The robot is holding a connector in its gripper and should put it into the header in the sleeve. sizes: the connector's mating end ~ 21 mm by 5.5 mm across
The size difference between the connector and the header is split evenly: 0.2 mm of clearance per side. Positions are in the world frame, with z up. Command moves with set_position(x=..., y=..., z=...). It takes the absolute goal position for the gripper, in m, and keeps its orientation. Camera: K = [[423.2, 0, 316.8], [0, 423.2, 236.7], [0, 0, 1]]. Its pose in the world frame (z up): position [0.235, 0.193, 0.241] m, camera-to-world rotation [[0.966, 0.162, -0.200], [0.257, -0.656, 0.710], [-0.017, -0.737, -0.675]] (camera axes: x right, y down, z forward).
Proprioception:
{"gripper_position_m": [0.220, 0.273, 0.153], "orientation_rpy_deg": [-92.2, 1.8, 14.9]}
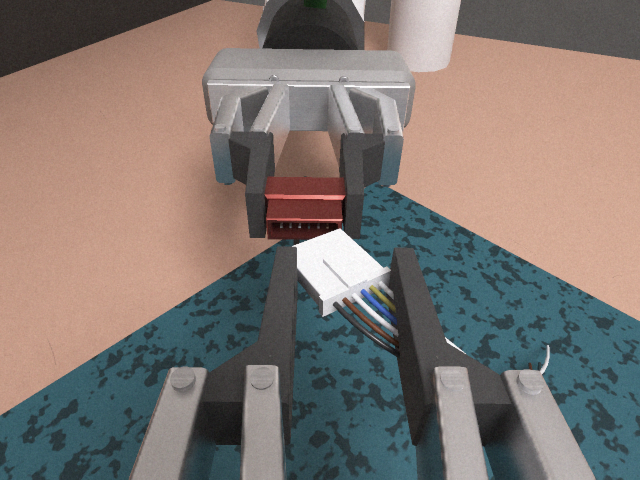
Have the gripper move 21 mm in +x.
set_position(x=0.241, y=0.273, z=0.153)
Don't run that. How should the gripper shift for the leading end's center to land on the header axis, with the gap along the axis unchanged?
set_position(x=0.218, y=0.272, z=0.154)
